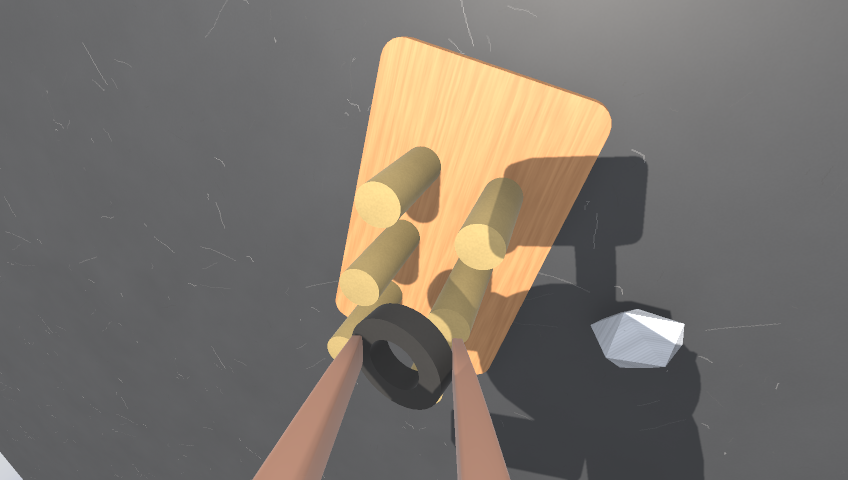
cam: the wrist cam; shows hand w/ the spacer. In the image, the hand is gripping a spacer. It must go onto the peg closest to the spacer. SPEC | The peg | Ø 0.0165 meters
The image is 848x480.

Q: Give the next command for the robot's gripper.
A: Tilt the spacer's rear end 12 deg right and 5 deg closer to the camera, pivoting on its leading end. Move the spacer 8.3 mm right and 8.9 mm farther from the camera. Then guide it straight on.
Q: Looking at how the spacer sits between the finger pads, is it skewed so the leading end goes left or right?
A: Right
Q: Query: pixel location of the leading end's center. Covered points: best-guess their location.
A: (409, 347)
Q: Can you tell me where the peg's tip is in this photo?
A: (447, 327)
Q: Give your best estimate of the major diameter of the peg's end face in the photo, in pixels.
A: 46 px
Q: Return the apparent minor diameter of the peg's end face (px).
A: 34 px
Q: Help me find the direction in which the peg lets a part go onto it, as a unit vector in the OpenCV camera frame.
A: [0.31, -0.44, 0.84]
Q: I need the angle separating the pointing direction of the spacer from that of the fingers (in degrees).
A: 34 deg
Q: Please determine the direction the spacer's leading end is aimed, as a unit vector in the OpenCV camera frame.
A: [0.52, -0.40, 0.75]
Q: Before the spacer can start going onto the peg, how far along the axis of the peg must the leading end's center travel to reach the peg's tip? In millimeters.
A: 25.1 mm
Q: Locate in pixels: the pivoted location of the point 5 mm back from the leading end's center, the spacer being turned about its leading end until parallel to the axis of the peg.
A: (403, 359)
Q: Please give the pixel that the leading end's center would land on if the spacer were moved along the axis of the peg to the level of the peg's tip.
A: (435, 299)
